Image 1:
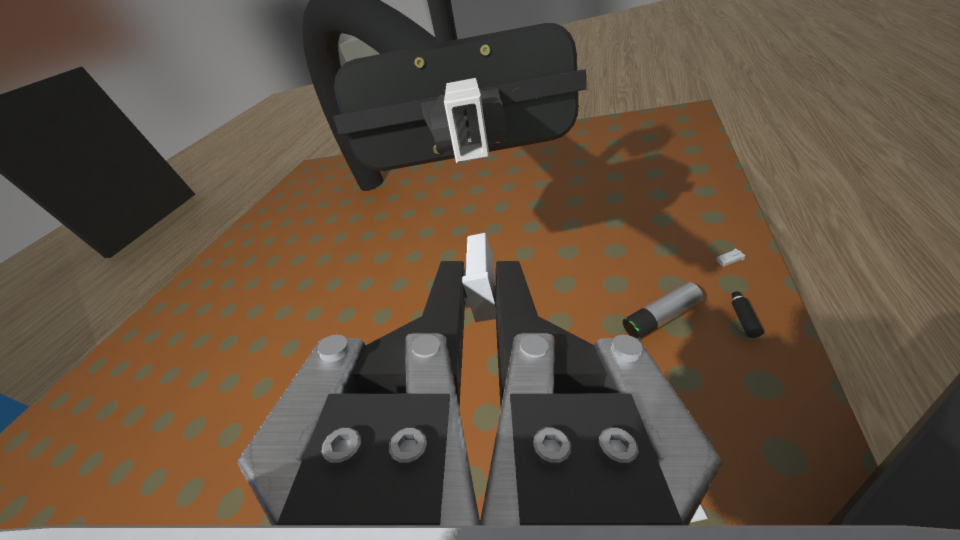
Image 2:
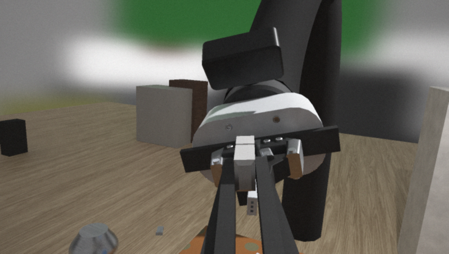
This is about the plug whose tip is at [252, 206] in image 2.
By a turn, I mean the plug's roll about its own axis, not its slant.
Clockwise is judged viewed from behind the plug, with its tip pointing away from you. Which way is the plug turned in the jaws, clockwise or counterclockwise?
counterclockwise
